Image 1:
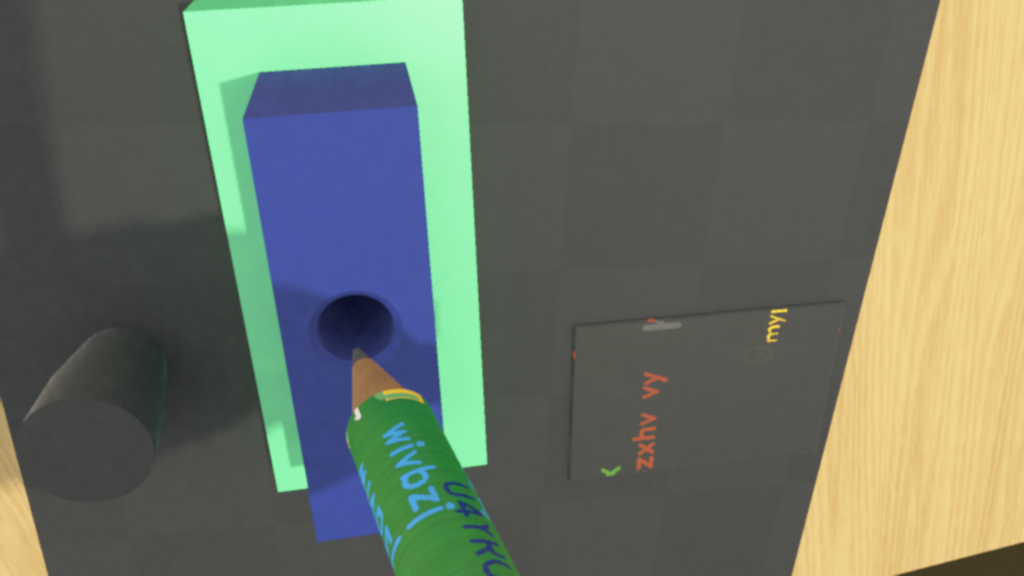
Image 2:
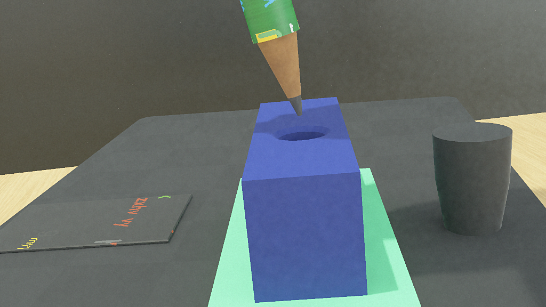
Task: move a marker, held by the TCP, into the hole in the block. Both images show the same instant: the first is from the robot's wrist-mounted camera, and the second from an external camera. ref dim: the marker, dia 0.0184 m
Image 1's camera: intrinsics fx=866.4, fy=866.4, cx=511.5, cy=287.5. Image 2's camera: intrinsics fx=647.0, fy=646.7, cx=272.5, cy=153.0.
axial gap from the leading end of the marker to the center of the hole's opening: 6.8 mm
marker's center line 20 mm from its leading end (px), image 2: (285, 66)
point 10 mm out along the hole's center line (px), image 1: (356, 353)
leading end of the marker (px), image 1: (356, 351)

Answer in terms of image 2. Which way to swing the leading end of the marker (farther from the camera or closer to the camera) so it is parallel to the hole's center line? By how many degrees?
1 degree farther
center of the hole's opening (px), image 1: (356, 332)

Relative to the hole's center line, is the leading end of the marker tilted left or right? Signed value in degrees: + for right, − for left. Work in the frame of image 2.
+12

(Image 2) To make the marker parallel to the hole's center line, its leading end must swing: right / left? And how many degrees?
12 degrees left
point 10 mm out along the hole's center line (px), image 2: (299, 107)
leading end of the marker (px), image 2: (300, 115)

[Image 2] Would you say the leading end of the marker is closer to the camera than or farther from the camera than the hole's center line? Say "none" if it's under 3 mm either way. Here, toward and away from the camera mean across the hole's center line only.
none

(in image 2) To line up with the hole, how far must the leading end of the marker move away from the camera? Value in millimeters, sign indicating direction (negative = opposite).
-1.3
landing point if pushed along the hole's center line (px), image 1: (356, 337)
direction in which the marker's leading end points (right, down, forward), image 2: [0.29, 0.92, 0.25]
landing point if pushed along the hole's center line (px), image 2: (301, 131)
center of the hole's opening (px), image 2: (301, 132)
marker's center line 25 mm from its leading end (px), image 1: (382, 408)
